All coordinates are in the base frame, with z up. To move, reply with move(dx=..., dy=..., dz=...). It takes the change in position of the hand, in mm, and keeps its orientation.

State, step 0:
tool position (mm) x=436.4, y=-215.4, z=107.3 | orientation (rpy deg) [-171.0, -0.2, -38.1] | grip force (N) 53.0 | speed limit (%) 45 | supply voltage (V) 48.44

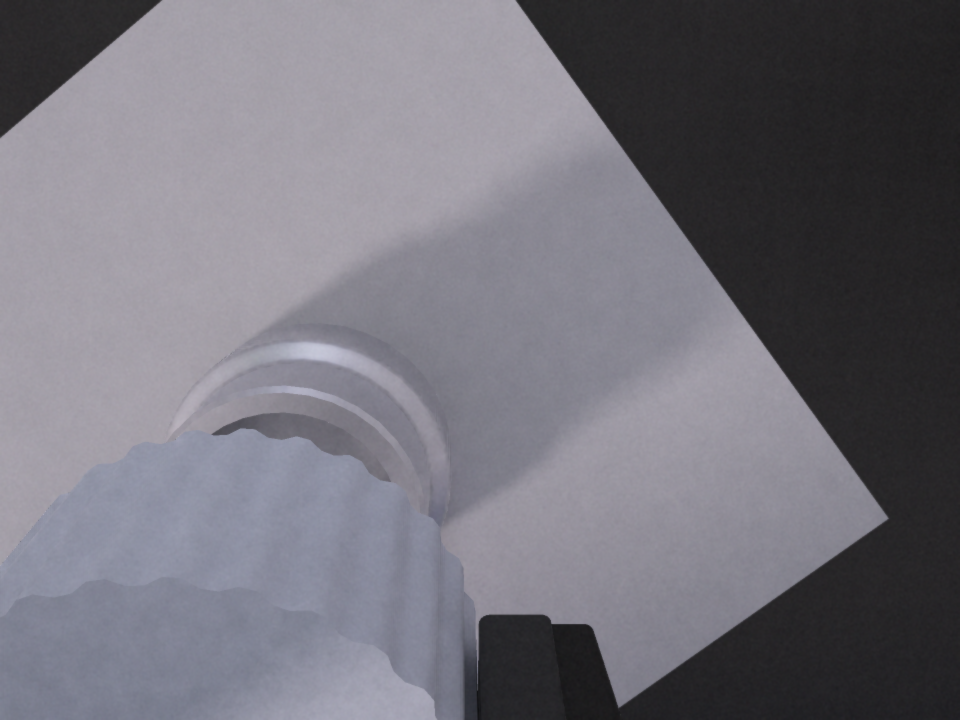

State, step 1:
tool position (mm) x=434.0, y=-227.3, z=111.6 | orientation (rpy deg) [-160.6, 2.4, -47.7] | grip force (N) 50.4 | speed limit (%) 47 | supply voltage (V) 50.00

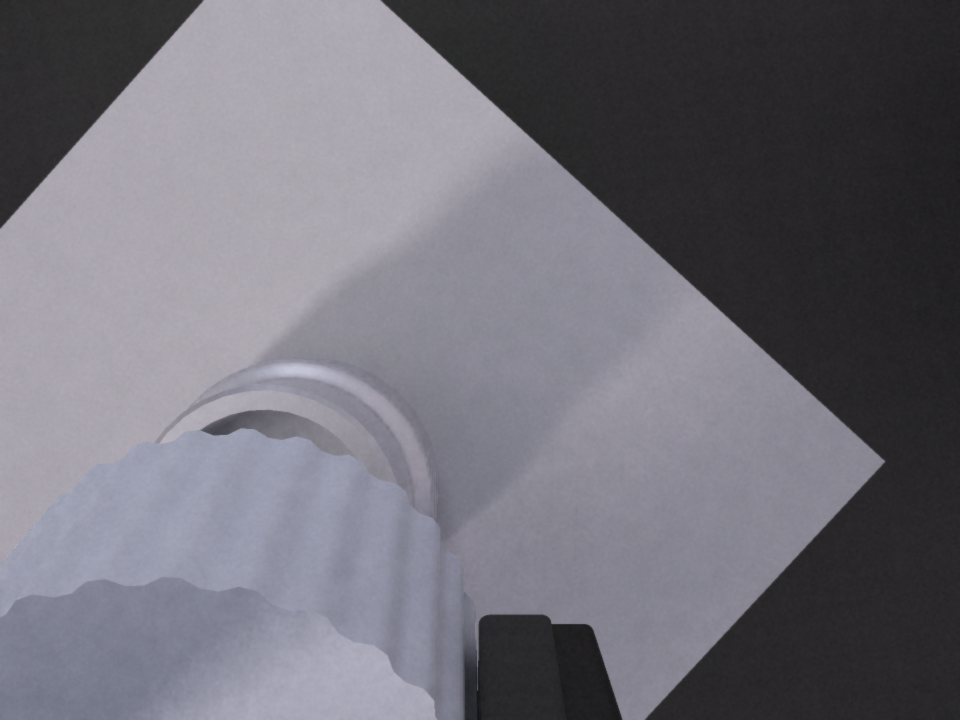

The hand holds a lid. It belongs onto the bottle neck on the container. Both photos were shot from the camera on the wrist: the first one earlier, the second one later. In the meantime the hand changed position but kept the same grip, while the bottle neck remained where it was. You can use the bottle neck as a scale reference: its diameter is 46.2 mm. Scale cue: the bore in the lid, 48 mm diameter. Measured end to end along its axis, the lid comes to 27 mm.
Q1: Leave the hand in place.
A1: move(dx=0.0, dy=0.0, dz=0.0)
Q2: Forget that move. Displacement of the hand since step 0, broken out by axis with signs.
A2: x=-2.4, y=-11.9, z=4.3
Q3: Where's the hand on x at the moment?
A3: 434.0
